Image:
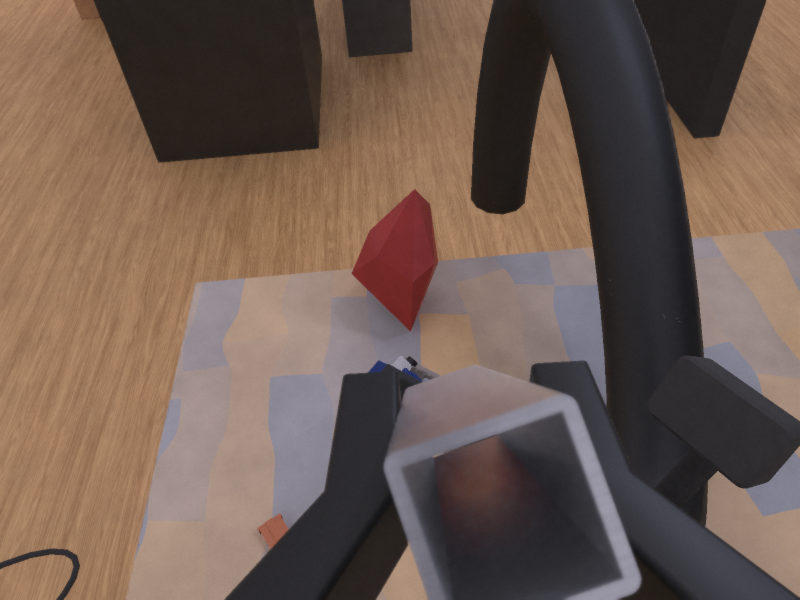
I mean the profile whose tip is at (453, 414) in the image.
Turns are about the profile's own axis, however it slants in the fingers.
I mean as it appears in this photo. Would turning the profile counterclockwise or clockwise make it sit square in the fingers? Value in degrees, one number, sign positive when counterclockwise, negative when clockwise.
-15.9
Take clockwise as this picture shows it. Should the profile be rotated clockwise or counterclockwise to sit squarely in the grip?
Clockwise
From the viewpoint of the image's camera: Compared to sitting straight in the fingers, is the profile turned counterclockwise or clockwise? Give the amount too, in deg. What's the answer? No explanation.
15.9° counterclockwise
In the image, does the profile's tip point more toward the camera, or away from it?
Away
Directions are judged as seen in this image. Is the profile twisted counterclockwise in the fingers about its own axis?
Yes
